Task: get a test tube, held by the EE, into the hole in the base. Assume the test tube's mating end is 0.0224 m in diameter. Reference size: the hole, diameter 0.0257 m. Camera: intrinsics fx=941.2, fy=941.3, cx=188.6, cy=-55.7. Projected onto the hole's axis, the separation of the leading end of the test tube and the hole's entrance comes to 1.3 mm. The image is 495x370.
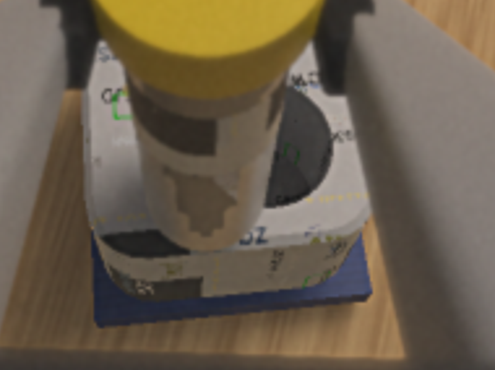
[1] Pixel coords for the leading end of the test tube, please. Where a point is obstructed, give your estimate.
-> [205, 192]
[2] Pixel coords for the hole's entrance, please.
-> [267, 142]
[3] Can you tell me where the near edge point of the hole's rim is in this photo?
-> [261, 207]
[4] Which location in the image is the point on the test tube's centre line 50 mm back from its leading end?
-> [206, 86]
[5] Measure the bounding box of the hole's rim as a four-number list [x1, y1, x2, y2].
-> [202, 81, 333, 207]
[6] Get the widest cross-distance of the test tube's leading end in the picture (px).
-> 107 px
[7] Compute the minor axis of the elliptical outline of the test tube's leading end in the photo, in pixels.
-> 105 px
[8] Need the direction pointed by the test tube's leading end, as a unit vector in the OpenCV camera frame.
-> [0.01, 0.53, 0.85]
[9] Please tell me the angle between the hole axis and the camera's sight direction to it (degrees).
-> 20°
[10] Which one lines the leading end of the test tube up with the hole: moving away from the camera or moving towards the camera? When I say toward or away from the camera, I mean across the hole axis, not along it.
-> Away
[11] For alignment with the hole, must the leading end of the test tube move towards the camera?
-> No
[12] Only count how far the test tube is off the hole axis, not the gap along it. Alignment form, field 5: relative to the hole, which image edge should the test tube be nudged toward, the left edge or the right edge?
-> Right edge
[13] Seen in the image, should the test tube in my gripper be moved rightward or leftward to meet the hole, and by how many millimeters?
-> Rightward, 10.9 mm
